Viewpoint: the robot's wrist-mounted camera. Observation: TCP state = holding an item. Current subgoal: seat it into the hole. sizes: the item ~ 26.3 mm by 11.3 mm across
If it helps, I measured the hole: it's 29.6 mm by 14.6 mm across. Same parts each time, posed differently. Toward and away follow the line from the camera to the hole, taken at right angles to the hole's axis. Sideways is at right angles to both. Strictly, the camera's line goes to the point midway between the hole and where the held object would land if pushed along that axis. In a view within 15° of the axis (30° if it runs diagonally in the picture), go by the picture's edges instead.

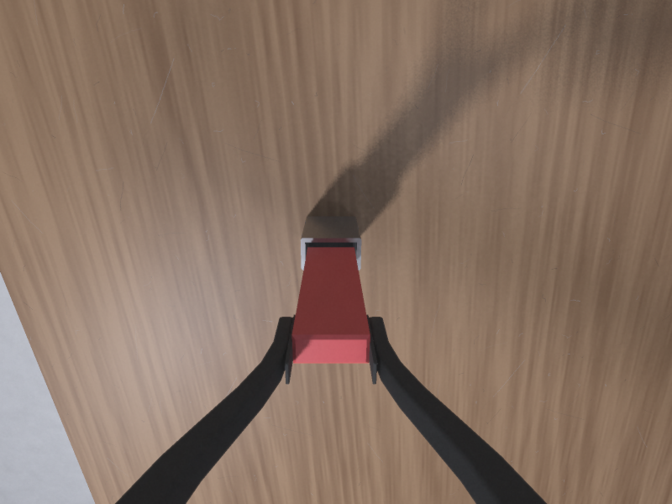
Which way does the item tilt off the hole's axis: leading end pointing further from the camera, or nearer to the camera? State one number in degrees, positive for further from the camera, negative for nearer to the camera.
0
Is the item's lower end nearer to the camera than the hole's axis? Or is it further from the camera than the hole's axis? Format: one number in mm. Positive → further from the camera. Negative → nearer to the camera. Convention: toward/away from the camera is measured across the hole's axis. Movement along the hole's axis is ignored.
0
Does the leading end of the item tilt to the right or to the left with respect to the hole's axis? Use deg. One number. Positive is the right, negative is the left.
0
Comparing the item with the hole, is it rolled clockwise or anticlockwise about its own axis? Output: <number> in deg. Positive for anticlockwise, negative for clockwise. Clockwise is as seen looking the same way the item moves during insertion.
0
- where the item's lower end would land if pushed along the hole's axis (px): (331, 254)
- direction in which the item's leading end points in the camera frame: [0.00, -0.35, 0.94]

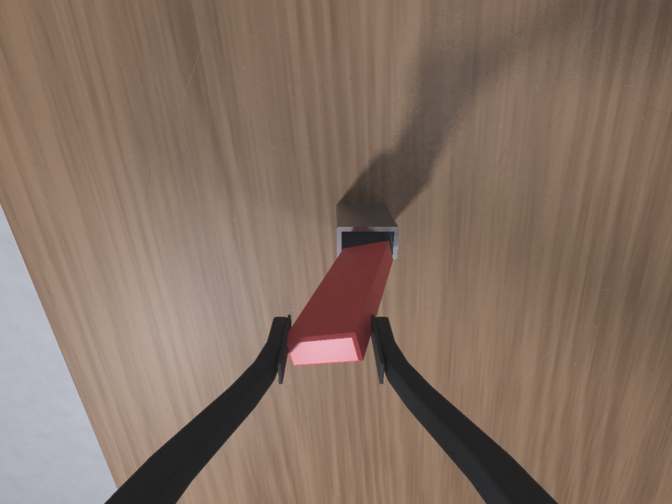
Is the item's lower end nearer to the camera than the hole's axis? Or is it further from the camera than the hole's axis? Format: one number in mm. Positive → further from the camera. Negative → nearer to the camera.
5
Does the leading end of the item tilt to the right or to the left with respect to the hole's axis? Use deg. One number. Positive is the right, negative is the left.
14
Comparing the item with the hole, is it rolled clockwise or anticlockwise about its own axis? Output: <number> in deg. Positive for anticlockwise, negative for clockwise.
16
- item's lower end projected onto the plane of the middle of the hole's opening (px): (367, 251)
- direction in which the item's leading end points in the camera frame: [0.26, -0.37, 0.89]

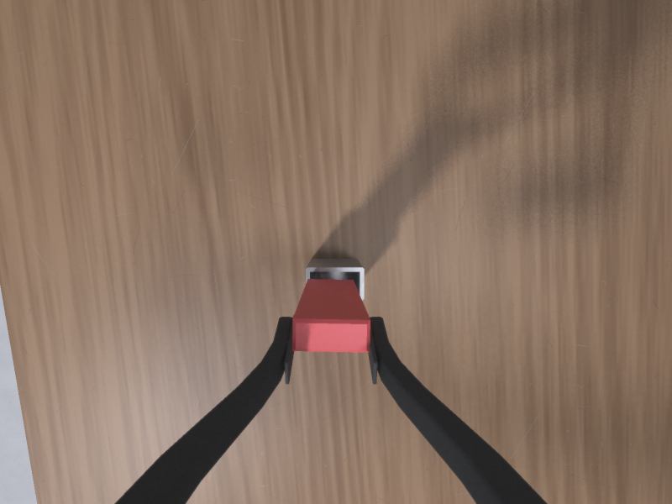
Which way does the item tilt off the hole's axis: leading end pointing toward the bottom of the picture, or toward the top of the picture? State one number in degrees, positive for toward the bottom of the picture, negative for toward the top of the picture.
1
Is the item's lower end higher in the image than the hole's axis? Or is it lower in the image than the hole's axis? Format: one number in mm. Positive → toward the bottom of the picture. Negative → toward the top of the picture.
2
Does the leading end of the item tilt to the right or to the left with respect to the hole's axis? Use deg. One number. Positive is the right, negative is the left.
0
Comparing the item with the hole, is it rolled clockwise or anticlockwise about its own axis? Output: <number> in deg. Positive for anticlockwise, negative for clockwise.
-1
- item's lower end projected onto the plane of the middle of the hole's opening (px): (330, 287)
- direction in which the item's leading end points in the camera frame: [0.00, -0.09, 1.00]

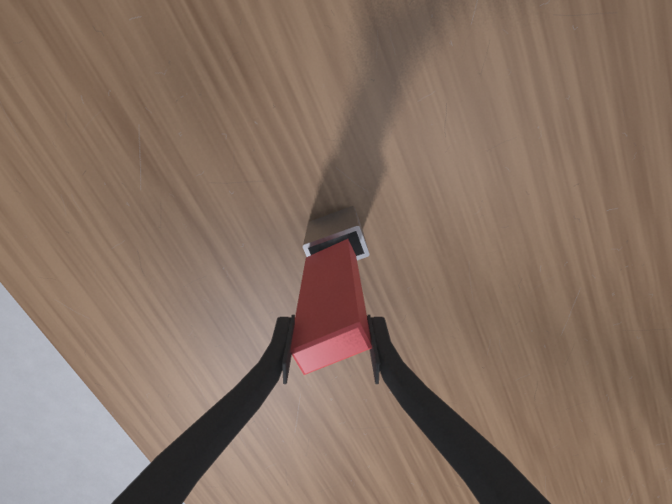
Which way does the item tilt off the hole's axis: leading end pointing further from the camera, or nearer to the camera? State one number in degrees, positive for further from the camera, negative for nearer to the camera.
0
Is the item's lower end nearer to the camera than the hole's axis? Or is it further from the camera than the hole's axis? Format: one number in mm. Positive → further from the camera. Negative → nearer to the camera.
2
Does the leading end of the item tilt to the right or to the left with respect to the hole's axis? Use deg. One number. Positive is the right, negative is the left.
0
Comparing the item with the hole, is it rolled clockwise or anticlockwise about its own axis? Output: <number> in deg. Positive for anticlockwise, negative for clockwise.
5
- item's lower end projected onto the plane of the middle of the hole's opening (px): (330, 253)
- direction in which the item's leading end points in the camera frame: [0.00, -0.35, 0.94]

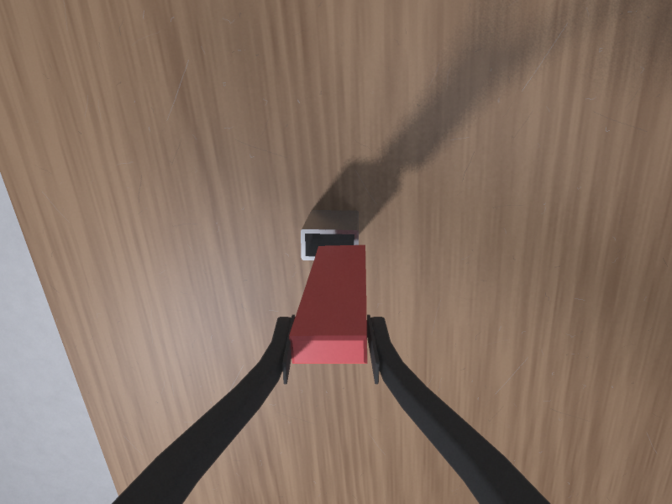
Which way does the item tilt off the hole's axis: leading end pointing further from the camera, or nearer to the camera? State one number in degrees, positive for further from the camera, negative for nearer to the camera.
-1
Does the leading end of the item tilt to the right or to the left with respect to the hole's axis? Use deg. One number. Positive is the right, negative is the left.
1
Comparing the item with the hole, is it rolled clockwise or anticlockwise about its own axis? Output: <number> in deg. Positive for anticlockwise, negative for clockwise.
3
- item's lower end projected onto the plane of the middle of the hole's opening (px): (343, 246)
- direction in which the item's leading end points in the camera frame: [0.08, -0.36, 0.93]

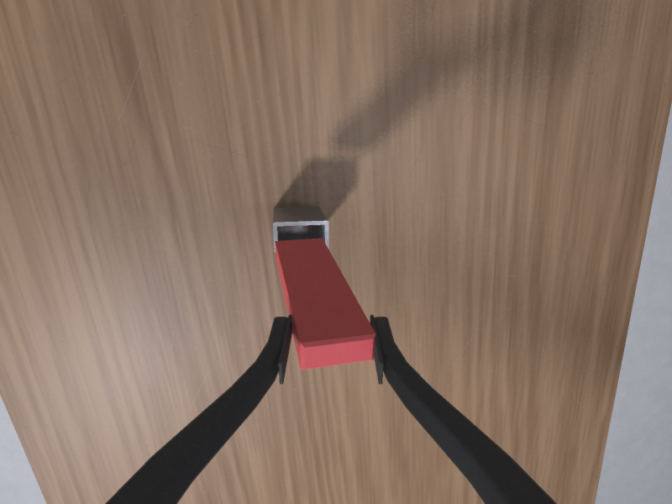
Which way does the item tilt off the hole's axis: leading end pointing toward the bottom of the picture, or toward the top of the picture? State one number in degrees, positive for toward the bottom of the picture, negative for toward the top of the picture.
-7
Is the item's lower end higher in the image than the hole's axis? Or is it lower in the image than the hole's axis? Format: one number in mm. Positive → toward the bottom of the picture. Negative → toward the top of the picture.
0
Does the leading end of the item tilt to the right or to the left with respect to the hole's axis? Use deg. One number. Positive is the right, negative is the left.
-5
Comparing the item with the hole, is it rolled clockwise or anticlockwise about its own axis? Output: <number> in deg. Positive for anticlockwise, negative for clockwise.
0
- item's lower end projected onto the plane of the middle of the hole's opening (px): (296, 236)
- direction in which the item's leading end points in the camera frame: [-0.22, -0.41, 0.89]

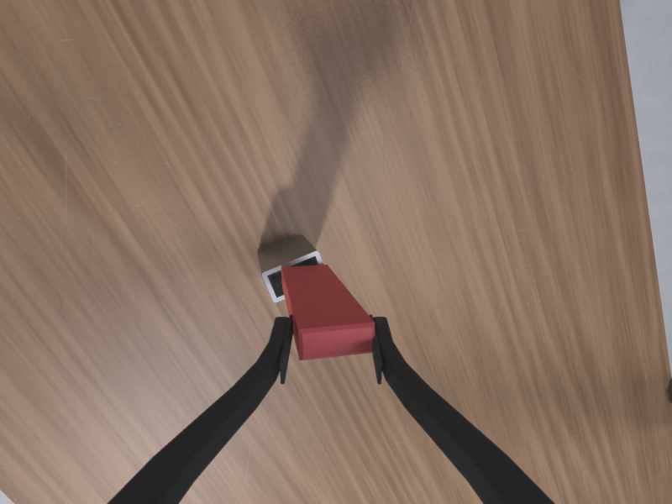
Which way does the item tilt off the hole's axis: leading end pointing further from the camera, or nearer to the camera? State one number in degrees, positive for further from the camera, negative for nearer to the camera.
4
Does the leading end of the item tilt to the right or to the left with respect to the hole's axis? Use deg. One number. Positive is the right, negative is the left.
1
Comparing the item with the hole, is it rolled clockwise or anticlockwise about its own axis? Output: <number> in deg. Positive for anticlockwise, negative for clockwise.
-19
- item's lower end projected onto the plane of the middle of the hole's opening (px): (304, 274)
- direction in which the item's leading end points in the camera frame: [-0.19, -0.20, 0.96]
